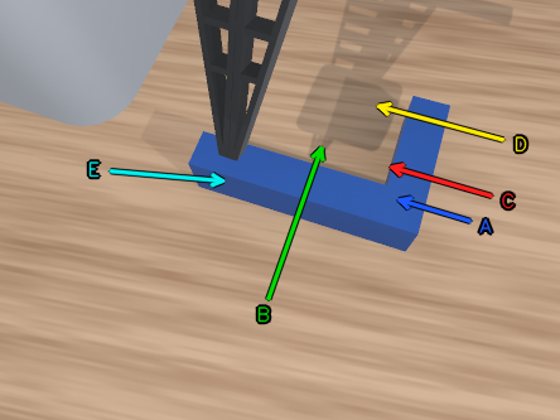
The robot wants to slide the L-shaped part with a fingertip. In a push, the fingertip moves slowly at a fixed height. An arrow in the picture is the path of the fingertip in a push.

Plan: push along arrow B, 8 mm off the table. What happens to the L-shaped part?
It slides, and turns clockwise by about 35° (seen from above).
